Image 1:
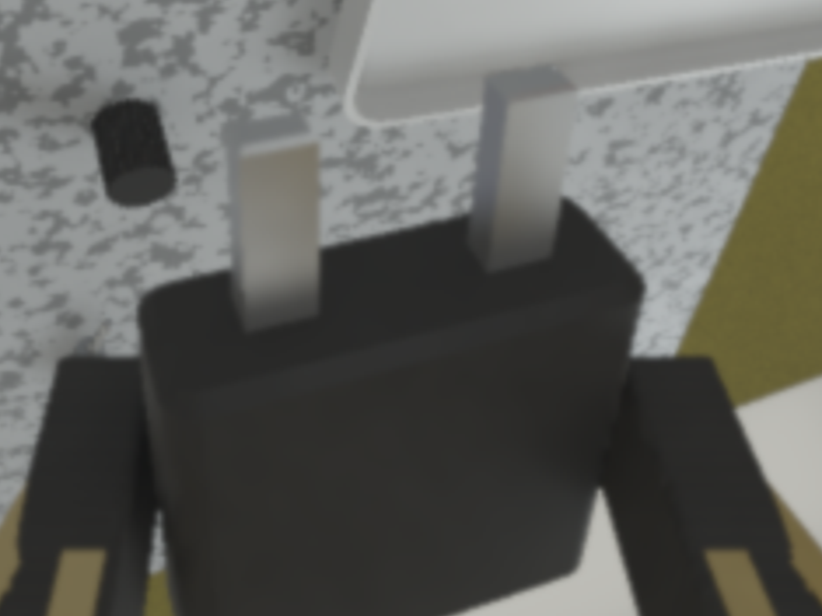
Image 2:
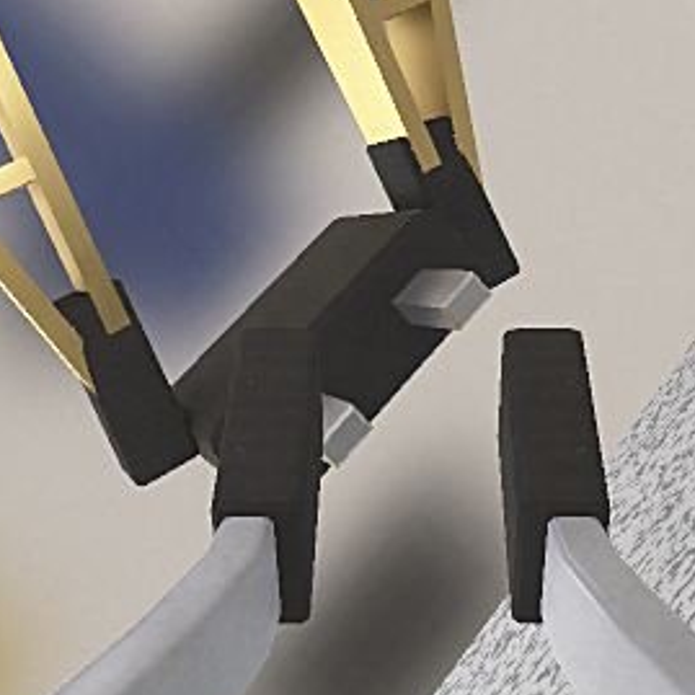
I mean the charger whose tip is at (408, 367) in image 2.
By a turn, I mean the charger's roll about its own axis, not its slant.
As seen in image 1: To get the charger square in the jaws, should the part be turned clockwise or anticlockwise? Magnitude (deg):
18° clockwise
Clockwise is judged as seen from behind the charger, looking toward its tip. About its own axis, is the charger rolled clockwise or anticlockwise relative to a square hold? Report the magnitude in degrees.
18° clockwise
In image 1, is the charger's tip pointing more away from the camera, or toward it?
toward
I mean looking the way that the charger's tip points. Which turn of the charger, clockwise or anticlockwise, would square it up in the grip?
anticlockwise
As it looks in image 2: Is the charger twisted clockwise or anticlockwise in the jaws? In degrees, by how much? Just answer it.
18° anticlockwise
